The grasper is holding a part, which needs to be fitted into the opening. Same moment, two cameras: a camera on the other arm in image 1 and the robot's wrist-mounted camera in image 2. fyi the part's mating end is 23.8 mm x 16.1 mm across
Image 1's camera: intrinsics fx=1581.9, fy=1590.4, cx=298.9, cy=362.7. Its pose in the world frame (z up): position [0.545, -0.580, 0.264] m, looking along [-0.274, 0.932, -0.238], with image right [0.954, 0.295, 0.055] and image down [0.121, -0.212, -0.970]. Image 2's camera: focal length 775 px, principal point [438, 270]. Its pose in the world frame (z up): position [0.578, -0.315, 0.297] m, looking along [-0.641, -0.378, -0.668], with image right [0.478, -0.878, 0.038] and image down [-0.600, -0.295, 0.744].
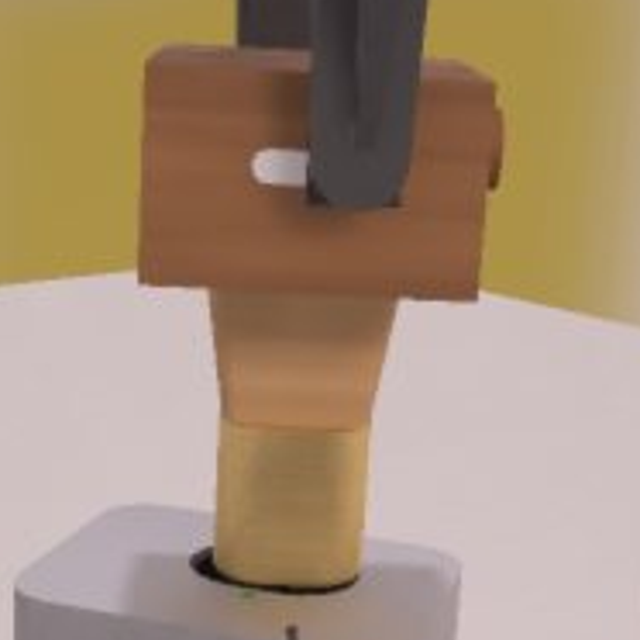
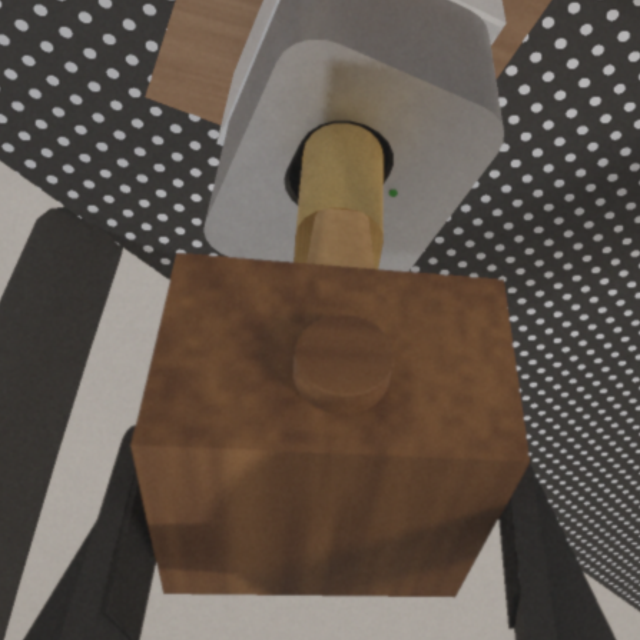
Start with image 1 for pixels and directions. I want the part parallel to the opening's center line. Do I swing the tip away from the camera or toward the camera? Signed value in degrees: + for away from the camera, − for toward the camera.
-1
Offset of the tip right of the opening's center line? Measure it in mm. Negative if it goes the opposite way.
+2
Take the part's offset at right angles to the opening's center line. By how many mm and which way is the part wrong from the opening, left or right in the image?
2 mm right
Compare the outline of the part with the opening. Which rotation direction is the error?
Counterclockwise
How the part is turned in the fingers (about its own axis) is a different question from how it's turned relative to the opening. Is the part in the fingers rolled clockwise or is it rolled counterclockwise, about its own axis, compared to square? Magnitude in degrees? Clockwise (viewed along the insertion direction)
11 deg clockwise
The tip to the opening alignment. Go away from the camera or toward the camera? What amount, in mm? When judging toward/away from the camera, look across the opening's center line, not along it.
1 mm away
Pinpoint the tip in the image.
[286, 566]
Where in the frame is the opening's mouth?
[273, 568]
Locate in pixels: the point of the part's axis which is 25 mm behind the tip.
[295, 416]
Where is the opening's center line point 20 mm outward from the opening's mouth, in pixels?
[280, 447]
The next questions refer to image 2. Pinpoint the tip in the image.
[342, 166]
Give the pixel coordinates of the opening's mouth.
[338, 172]
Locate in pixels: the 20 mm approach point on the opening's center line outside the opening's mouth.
[333, 240]
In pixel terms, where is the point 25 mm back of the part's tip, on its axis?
[337, 253]
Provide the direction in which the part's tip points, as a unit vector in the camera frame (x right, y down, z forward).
[-0.05, -0.74, 0.67]
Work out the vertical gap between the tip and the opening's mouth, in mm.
1
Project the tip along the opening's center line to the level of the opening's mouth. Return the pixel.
[342, 165]
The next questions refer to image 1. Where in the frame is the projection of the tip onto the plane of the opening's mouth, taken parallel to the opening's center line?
[286, 569]
